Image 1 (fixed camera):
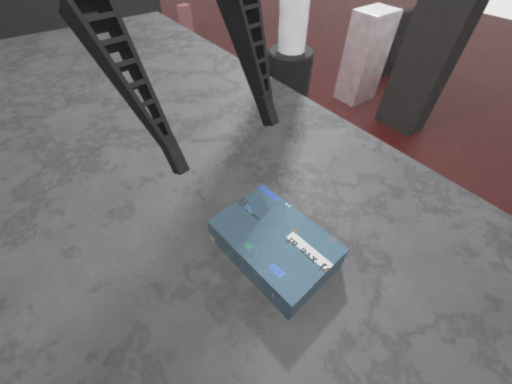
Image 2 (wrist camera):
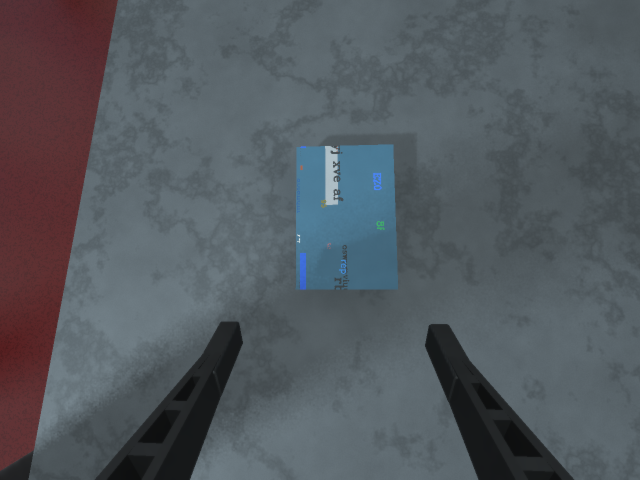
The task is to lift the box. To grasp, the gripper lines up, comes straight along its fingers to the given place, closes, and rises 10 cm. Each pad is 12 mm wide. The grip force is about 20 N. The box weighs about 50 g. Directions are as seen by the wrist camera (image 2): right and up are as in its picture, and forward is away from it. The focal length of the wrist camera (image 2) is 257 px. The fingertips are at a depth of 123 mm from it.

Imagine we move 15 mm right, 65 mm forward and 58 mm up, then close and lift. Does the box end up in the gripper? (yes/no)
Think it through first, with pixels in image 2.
Open fingertips: (289, 222) and (409, 221)
Their height above the table: 19 mm
Way in: clear.
The fingers overlap it by 14 mm from their tips.
Width at the pads: 68 mm
Once gripped, the pads press on it head-on.
Weight: about 50 g
Center of mass: (344, 219)
The pads can hold that.
Answer: yes

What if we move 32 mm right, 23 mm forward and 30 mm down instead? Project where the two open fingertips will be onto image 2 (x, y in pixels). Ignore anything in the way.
(309, 370) and (467, 373)

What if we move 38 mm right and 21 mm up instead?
(319, 288) and (506, 289)

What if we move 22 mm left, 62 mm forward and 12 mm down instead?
(236, 318) and (358, 319)

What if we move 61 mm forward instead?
(267, 302) and (390, 303)

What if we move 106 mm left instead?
(23, 332) and (200, 335)

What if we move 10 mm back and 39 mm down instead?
(234, 428) and (436, 435)
